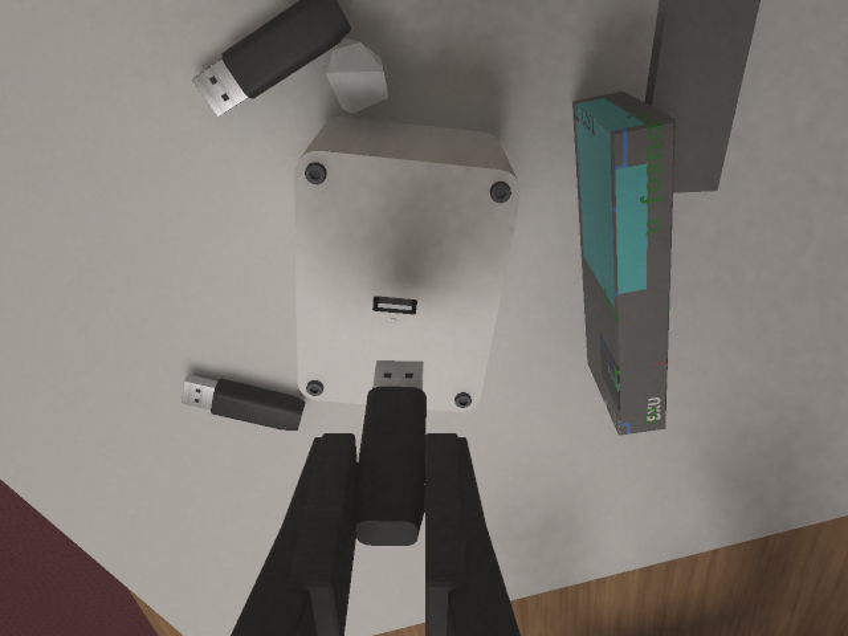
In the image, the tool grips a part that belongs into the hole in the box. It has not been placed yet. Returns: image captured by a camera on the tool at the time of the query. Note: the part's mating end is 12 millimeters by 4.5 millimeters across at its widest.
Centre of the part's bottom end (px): (399, 366)
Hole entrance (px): (394, 305)
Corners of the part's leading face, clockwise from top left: (376, 359), (423, 360), (423, 373), (376, 372)
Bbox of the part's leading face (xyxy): [376, 359, 423, 373]
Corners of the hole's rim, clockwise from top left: (373, 295), (417, 299), (415, 314), (372, 310)
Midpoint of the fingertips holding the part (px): (391, 468)
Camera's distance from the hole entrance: 15.9 cm
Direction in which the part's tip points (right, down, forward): [0.02, -0.60, 0.80]
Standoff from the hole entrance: 22 mm
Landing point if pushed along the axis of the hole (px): (402, 321)

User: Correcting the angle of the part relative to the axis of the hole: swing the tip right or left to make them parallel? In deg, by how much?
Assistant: 0 deg

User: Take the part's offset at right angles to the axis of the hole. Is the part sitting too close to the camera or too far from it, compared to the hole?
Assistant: Too far

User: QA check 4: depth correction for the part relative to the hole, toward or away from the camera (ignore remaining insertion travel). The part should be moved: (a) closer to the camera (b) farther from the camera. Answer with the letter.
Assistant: a

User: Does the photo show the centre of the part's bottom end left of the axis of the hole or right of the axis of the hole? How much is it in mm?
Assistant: Right, 3 mm

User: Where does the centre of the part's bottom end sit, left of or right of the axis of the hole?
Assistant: Right

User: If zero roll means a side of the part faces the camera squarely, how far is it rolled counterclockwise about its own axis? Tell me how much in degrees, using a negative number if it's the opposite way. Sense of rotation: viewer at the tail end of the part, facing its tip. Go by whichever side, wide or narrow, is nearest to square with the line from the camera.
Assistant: 5

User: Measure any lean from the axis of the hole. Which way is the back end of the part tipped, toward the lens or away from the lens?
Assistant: Away from the lens

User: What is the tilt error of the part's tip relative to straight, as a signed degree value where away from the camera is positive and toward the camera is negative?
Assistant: -6°

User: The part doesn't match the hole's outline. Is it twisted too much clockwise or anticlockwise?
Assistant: anticlockwise

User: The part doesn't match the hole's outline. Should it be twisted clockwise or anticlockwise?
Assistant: clockwise
